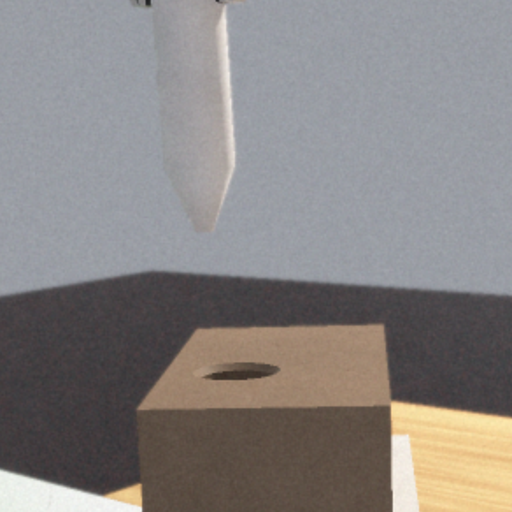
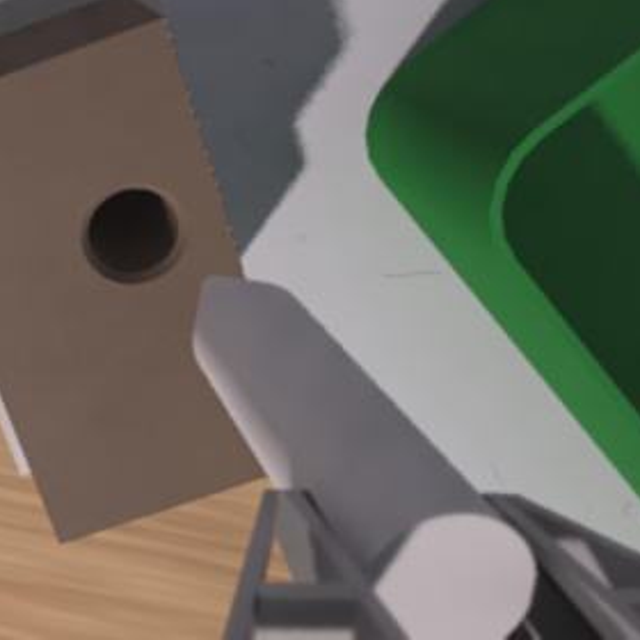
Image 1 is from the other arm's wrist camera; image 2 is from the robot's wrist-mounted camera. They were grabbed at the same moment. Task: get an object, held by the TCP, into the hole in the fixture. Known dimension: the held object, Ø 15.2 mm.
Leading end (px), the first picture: [204, 231]
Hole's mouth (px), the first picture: [236, 371]
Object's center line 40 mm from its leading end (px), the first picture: [190, 38]
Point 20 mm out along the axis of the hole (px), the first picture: [233, 281]
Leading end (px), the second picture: [214, 287]
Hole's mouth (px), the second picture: [135, 234]
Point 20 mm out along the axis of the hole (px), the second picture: [164, 285]
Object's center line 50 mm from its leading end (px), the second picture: [403, 535]
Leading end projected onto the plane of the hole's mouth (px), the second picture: [158, 206]
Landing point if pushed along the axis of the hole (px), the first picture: [210, 374]
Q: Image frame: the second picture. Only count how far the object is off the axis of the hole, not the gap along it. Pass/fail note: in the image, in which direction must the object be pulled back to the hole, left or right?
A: Left
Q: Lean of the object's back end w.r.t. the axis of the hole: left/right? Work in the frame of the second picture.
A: Right
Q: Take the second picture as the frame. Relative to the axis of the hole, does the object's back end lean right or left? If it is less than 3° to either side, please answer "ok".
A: ok
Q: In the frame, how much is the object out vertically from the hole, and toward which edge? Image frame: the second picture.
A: 5 mm, toward the top edge
